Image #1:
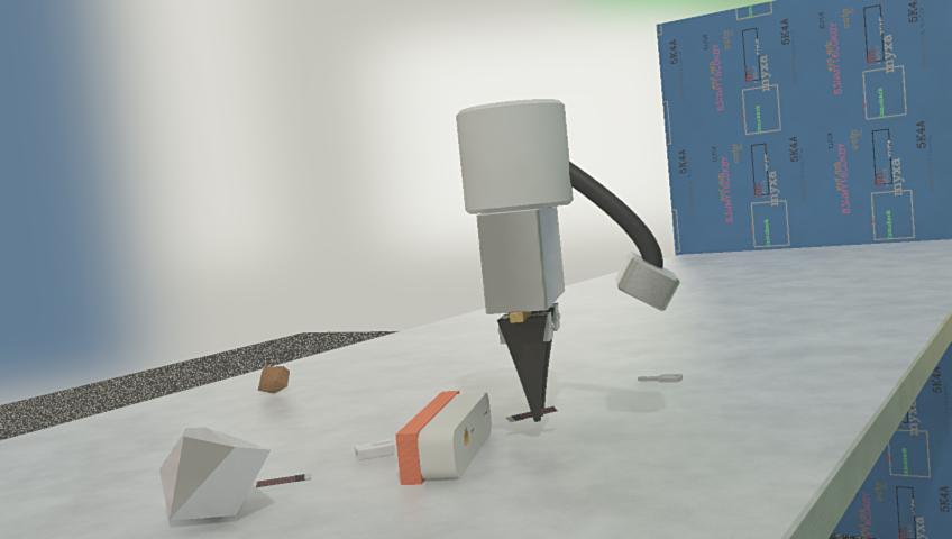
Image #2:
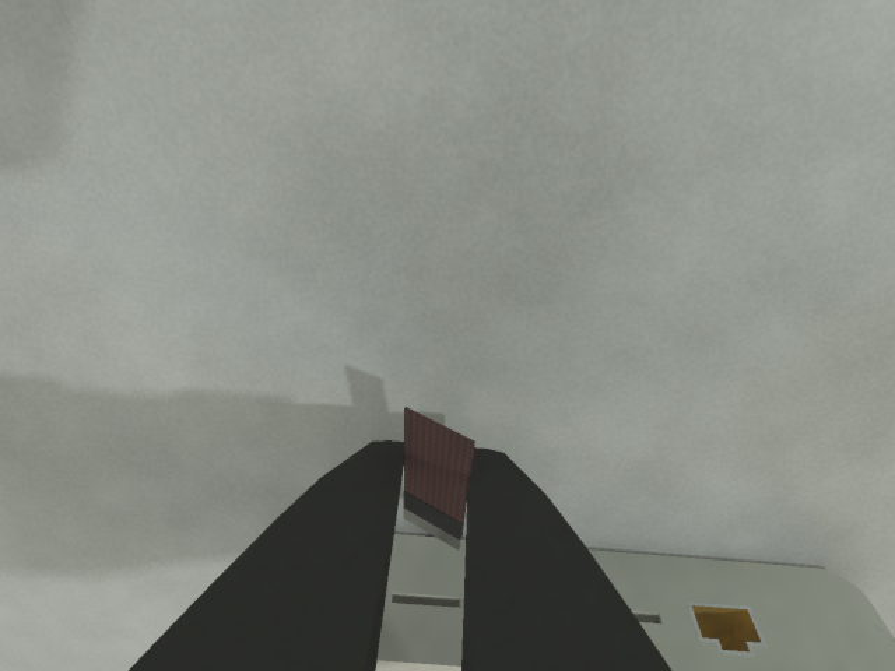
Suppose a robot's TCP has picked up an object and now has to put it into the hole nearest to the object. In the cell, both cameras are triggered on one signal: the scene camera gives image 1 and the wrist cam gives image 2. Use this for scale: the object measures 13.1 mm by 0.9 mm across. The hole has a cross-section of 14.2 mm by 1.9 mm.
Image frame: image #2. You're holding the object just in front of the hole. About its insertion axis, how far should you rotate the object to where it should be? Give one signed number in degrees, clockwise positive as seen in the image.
-27.6°
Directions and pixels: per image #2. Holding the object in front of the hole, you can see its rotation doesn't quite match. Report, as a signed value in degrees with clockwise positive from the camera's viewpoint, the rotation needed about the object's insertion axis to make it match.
-27.6 degrees
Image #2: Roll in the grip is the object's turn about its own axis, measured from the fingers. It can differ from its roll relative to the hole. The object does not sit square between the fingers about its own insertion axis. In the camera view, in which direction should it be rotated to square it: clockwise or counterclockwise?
Counterclockwise
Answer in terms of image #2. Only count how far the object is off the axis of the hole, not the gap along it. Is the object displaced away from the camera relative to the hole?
Yes
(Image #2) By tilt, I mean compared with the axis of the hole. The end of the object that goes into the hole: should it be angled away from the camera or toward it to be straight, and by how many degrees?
Toward the camera, 10.1°
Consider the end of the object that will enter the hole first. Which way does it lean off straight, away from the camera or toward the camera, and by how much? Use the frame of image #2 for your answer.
Away from the camera, 10.1°
